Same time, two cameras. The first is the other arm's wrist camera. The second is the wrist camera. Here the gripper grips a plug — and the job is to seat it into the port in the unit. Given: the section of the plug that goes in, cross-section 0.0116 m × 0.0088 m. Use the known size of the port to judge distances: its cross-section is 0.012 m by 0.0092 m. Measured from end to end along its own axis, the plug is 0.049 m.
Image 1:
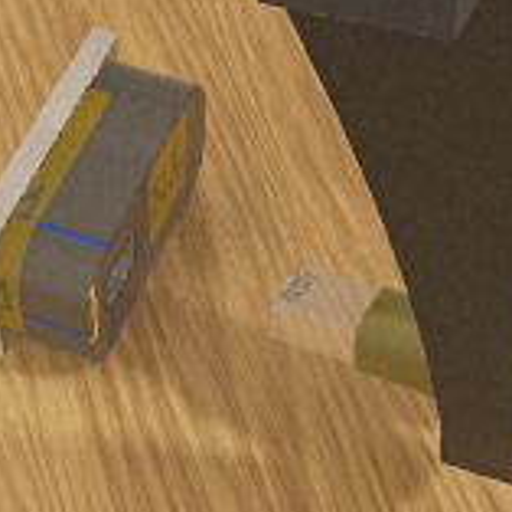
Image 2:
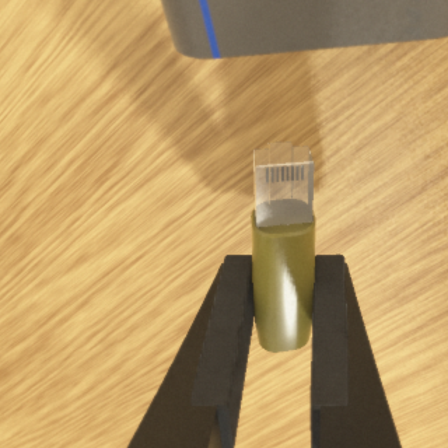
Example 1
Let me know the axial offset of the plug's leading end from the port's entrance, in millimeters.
27.7
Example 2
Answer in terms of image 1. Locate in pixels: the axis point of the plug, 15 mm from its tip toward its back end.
[371, 327]
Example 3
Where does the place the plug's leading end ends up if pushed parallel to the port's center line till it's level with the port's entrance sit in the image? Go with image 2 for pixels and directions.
[260, 33]
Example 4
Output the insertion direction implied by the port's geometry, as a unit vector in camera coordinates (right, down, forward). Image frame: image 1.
[-0.92, -0.31, 0.23]
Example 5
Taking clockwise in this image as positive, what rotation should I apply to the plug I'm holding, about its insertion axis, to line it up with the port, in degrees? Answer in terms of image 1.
-11°
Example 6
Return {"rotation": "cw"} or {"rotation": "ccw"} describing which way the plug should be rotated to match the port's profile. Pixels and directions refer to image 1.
{"rotation": "ccw"}
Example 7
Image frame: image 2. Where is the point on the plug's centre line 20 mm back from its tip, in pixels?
[283, 234]
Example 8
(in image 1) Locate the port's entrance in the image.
[119, 271]
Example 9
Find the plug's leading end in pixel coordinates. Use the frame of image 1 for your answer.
[285, 298]
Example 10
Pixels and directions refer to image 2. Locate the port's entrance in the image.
[243, 29]
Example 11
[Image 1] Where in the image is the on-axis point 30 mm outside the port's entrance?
[291, 326]
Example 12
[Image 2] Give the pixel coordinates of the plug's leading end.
[283, 155]
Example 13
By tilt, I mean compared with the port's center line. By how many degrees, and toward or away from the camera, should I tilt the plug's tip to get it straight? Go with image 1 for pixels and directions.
11 degrees, toward the camera.
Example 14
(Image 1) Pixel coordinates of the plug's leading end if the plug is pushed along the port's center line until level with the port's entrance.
[126, 248]
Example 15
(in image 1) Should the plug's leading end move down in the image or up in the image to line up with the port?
down
